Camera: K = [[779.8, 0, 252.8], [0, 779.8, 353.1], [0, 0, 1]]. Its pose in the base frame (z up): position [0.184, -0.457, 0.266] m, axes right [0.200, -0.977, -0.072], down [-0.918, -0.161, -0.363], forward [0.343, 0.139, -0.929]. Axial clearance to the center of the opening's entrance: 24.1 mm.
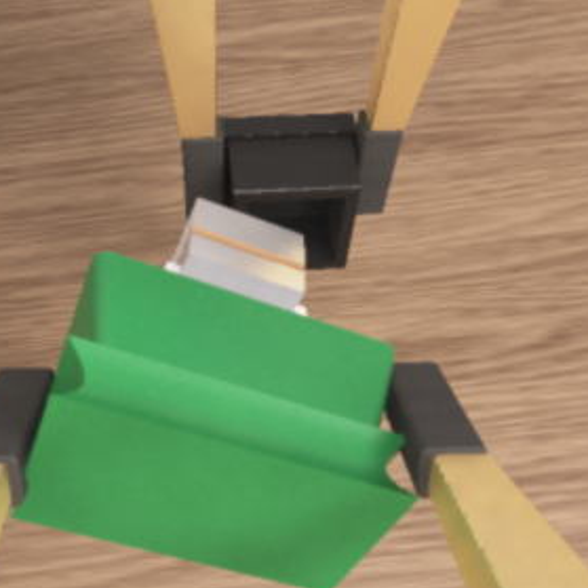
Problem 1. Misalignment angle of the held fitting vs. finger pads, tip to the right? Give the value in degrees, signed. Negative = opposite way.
4
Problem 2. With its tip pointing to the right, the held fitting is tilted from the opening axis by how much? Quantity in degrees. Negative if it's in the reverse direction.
6
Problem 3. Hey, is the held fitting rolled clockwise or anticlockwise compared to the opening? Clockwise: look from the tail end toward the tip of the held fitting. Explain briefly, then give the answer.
Across its tip, its midline runs from [182, 239] to [279, 272]
Matched to the opening, that would run from [180, 254] to [283, 258]
So it's rolled about 21° clockwise
So: clockwise
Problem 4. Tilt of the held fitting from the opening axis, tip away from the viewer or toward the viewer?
away
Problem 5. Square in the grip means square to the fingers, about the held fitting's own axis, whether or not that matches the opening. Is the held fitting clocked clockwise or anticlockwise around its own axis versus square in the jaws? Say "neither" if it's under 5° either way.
clockwise
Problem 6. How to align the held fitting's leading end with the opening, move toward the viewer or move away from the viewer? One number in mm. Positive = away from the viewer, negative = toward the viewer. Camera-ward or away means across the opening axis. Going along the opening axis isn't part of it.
22.7
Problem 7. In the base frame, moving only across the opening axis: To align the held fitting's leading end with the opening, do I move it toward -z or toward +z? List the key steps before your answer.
Move to the right ≈ 15.5 mm, along [0.30, -0.95, 0.00]
Move away from the viewer ≈ 22.7 mm, along [-0.18, -0.06, -0.98]
z: 15.5 × 0.0 + 22.7 × -0.98 = -22.2 mm
So: -z
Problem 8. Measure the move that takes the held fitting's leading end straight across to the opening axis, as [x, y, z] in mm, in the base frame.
[0.5, -16.2, -22.2]
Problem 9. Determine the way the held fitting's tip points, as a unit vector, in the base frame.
[0.89, 0.18, -0.42]
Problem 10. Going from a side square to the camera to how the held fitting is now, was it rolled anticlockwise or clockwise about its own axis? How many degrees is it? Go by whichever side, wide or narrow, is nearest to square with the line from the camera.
17° clockwise
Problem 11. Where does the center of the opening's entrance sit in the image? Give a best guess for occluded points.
[293, 233]
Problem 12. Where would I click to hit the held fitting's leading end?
[231, 256]
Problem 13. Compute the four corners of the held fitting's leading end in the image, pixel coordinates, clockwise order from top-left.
[199, 198], [299, 233], [259, 308], [166, 277]
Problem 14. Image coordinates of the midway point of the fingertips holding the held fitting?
[220, 386]
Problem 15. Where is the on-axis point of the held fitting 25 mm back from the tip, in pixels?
[224, 332]
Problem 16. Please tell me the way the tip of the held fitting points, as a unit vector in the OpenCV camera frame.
[0.03, -0.69, 0.72]
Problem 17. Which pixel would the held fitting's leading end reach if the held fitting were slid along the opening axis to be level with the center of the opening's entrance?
[224, 178]
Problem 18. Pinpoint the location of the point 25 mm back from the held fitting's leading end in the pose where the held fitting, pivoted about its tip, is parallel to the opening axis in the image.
[240, 350]
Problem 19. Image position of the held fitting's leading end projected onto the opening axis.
[305, 307]
